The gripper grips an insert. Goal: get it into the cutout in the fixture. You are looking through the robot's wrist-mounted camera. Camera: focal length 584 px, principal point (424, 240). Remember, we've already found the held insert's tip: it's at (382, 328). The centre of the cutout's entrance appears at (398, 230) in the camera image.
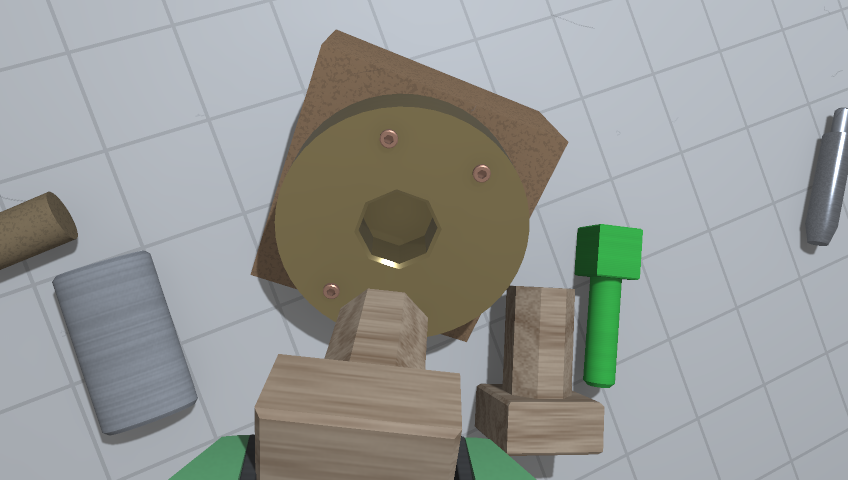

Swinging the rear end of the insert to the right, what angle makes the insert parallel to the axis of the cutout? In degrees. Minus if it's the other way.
4
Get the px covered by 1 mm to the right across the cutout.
3.8
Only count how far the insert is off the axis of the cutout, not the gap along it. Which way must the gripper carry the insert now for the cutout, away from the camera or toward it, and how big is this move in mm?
Toward the camera, 9.4 mm.
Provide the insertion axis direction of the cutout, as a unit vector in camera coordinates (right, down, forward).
[-0.04, -0.43, 0.90]
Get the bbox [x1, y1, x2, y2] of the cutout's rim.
[359, 194, 435, 264]
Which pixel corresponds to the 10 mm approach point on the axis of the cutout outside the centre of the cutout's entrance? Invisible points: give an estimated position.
(398, 247)
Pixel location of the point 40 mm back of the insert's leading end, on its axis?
(358, 465)
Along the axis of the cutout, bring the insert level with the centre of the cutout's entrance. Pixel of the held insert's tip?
(385, 261)
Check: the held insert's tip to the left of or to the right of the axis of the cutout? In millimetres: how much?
Left, 3.1 mm
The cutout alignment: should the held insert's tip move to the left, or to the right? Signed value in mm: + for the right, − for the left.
3.1
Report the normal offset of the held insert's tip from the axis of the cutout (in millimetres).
9.8 mm
